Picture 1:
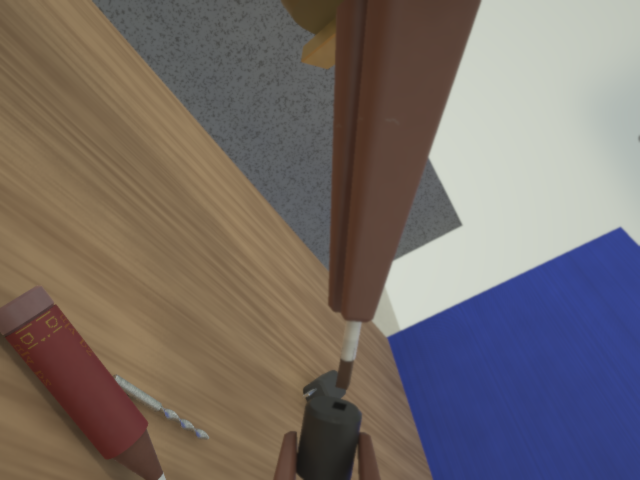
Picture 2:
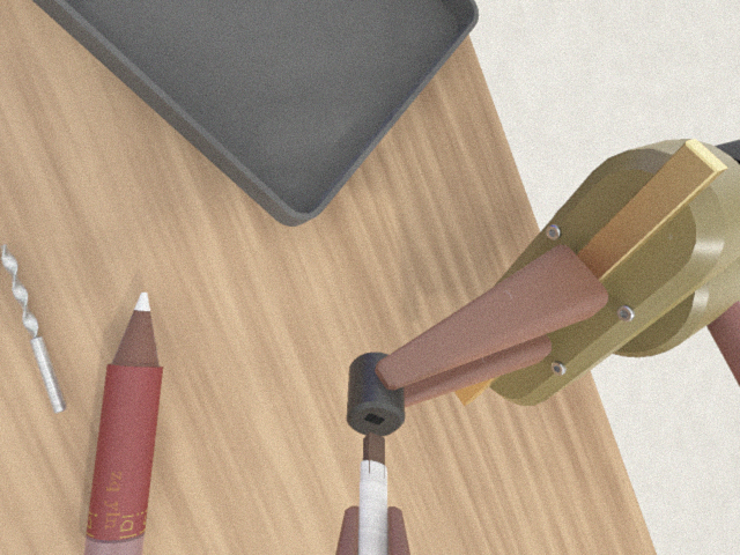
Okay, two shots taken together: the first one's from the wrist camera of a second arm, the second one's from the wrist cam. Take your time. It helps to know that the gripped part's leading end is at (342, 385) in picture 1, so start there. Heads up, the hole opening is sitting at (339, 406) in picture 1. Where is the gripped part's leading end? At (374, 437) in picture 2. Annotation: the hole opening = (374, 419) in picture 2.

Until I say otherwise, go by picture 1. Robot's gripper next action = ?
It's lined up and straight, so push it straight in.
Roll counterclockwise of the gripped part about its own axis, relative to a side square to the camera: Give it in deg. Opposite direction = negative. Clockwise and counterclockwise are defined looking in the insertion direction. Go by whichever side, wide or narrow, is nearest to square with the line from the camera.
-6
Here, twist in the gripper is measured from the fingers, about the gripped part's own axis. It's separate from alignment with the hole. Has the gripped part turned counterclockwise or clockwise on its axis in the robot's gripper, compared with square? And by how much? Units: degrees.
Clockwise, 31°
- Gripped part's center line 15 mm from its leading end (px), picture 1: (353, 324)
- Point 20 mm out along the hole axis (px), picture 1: (353, 324)
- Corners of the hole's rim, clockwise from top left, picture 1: (334, 401), (347, 404), (344, 411), (331, 407)
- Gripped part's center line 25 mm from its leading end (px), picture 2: (373, 549)
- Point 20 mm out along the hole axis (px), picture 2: (373, 500)
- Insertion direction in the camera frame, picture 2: [0.01, -0.66, 0.75]
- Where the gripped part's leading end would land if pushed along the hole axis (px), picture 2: (374, 419)
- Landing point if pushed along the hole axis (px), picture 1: (339, 405)
